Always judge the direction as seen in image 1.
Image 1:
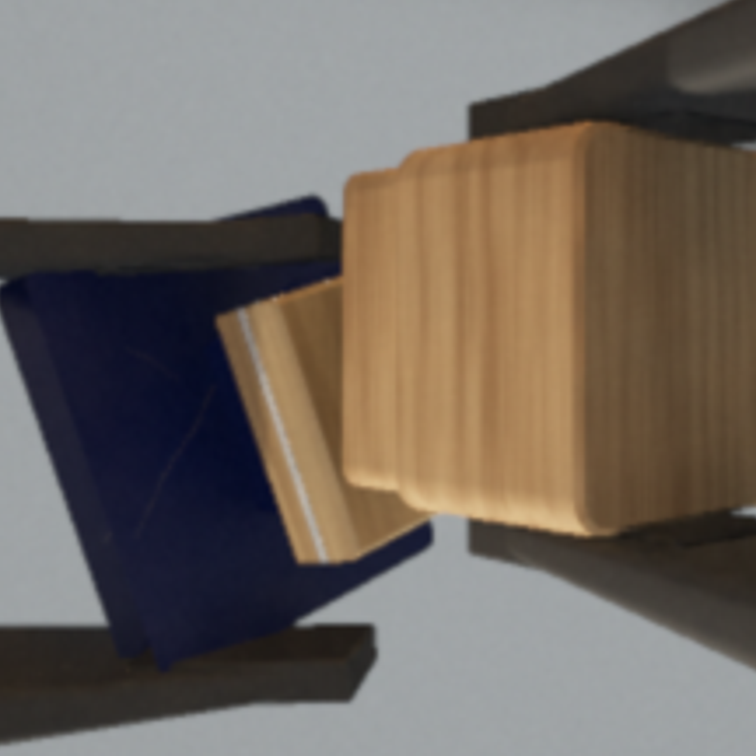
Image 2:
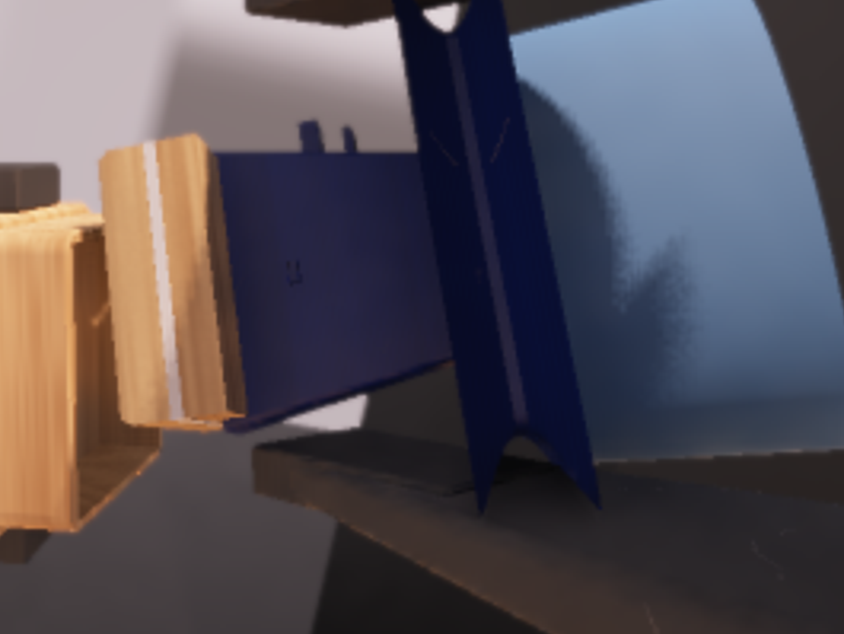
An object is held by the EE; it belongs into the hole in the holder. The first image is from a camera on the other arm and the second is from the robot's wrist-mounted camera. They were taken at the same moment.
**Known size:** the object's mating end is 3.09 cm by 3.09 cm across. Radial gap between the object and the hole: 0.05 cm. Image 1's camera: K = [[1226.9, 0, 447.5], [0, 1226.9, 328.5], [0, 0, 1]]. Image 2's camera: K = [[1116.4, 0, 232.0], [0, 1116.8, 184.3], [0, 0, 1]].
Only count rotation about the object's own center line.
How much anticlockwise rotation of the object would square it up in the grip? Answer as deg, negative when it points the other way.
-12

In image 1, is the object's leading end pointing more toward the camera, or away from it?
toward

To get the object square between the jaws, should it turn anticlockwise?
no
